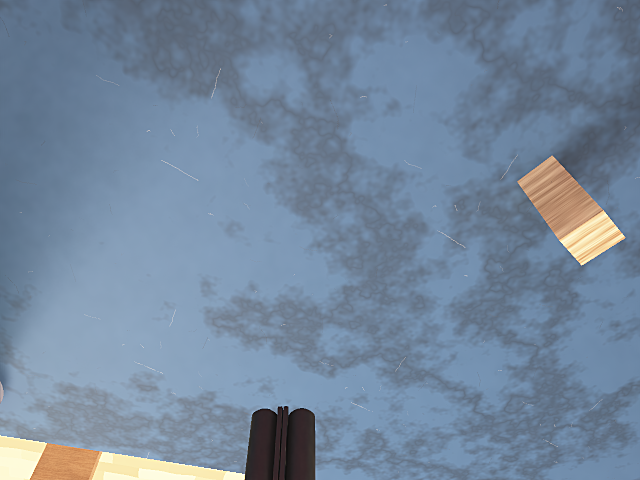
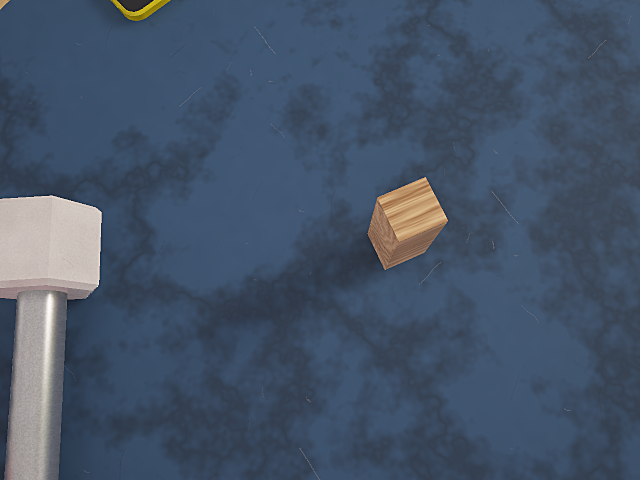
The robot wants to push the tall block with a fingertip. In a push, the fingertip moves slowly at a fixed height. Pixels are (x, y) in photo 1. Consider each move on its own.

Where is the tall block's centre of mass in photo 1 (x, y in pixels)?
[566, 207]

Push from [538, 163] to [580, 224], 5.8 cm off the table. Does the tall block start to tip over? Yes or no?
Yes

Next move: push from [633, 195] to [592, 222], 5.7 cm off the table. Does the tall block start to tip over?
Yes.
